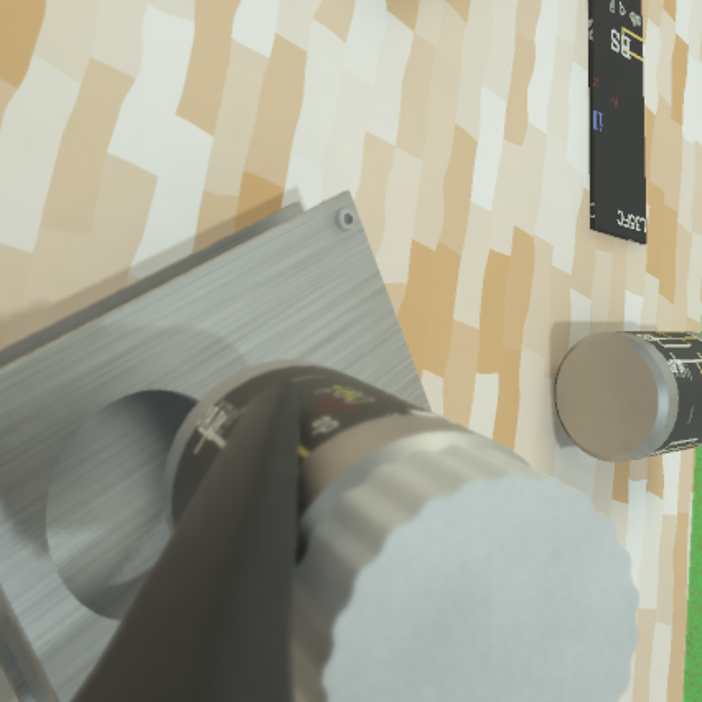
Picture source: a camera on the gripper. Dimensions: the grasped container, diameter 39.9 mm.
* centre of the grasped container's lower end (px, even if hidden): [278, 474]
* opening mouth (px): [154, 503]
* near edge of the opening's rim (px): [49, 491]
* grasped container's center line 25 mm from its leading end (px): [336, 523]
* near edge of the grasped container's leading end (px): [178, 452]
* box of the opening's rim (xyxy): [46, 390, 245, 622]
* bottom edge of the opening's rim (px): [132, 622]
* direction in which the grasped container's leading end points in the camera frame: [-0.42, -0.07, 0.90]
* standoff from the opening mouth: 2.93 cm
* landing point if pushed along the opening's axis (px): [182, 465]
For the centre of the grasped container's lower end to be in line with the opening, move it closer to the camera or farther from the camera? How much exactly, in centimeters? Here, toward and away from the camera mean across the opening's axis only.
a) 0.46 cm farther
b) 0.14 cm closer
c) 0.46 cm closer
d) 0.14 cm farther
c
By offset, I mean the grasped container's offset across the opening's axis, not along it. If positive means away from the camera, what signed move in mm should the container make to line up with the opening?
-4.6 mm
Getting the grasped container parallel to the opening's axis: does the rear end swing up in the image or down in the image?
up
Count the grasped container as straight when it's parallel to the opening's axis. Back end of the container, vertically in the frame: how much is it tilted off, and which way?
14°, down
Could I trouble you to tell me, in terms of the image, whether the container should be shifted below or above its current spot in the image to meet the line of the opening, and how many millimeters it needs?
Below, 7.5 mm
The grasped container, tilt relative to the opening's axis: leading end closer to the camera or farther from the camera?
farther
